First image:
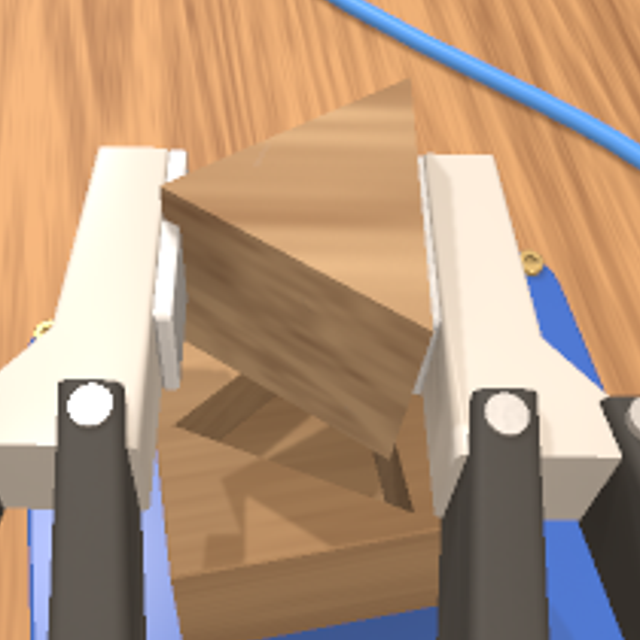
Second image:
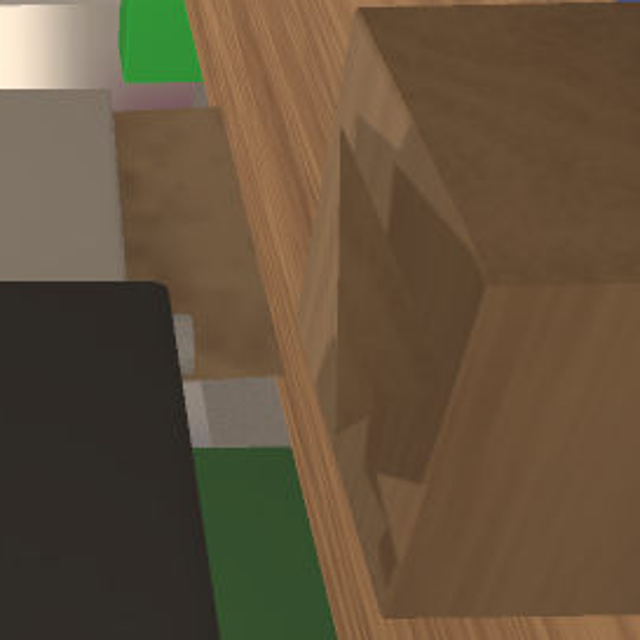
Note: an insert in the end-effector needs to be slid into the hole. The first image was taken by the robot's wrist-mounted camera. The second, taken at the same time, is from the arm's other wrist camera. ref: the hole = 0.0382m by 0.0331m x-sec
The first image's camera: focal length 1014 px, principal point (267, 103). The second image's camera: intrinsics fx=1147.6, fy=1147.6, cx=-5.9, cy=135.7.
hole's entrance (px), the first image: (313, 402)
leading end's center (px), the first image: (313, 339)
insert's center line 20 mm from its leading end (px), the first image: (322, 274)
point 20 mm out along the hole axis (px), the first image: (320, 343)
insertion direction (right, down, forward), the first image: [-0.02, 0.65, 0.76]
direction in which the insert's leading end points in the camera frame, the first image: [-0.02, 0.62, 0.79]
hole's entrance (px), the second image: (366, 307)
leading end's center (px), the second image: (236, 283)
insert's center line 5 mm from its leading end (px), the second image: (192, 285)
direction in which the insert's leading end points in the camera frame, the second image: [1.00, -0.05, 0.02]
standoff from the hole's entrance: 1.36 cm
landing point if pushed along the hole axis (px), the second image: (357, 280)
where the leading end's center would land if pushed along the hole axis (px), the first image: (309, 379)
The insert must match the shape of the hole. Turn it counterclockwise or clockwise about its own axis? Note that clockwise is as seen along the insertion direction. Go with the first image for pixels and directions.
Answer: counterclockwise
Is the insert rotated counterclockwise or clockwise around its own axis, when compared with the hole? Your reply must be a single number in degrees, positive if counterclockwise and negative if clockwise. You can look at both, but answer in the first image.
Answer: -11.0
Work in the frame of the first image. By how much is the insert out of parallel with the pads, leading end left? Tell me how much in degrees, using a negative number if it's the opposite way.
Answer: +0.5
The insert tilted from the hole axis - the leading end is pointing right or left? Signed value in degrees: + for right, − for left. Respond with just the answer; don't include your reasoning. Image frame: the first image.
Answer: -0.5
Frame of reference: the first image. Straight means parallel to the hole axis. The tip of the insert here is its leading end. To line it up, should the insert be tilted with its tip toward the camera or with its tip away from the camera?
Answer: Tilt it 2.3° with its tip toward the camera.
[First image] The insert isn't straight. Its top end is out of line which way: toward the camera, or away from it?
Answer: toward
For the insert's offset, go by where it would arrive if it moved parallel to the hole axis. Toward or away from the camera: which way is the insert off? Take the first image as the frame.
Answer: Away from the camera
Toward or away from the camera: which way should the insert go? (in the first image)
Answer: Toward the camera
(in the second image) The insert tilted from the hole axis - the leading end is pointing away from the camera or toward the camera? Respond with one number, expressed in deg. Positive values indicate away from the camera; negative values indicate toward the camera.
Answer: +1.5
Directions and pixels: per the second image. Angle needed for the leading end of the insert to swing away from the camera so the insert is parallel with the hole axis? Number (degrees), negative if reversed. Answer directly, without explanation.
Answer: -1.5
